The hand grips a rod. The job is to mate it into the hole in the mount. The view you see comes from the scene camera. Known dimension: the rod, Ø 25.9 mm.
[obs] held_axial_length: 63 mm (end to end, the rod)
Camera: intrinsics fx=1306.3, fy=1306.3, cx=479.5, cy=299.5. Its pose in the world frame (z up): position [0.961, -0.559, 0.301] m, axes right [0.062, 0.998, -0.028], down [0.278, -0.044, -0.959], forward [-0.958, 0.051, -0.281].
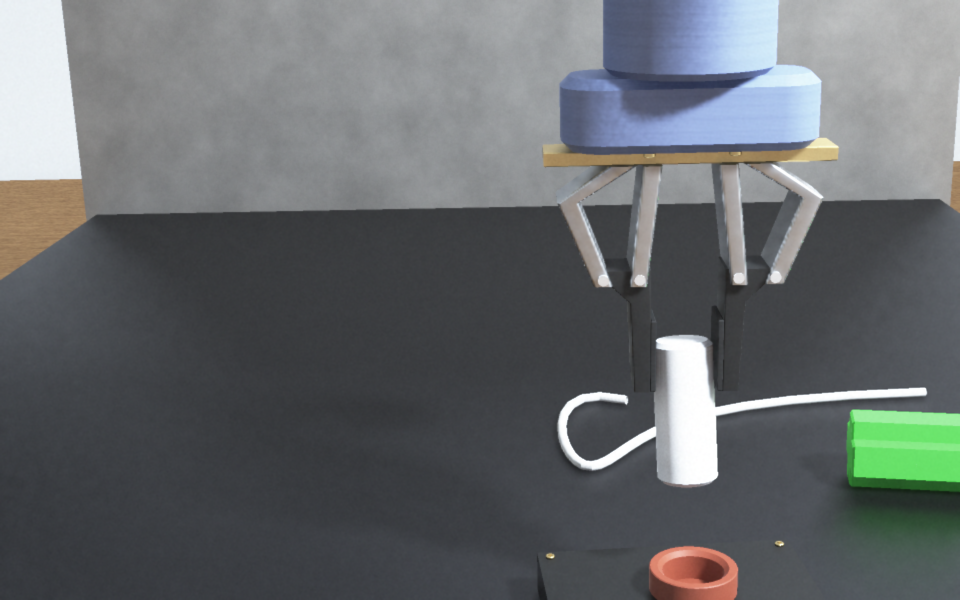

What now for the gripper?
Tilt the rod's rear end 3° to the right and 7° nearer to the camera, pivoting on its tip. Move the rod 3.2 mm to the right and 17.2 mm nearer to the camera. Then slide it straight in.
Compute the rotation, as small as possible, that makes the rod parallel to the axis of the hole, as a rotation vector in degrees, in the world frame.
[-1, 8, 0]
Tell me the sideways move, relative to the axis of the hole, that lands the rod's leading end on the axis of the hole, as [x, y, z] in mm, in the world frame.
[17.5, -0.7, 0.0]
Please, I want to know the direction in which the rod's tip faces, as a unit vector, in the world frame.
[0.14, 0.03, -0.99]
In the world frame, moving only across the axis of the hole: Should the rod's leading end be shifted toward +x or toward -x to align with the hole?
+x
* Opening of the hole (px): [693, 566]
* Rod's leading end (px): [687, 480]
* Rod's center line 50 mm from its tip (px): [683, 368]
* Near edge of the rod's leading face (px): [687, 487]
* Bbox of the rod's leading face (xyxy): [662, 472, 712, 487]
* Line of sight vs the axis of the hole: 62°
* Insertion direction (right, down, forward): [0.03, 0.96, 0.28]
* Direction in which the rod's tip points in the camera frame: [0.06, 0.99, 0.15]
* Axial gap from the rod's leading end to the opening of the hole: 32.7 mm
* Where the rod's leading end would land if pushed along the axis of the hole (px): [686, 547]
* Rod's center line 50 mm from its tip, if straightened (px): [689, 372]
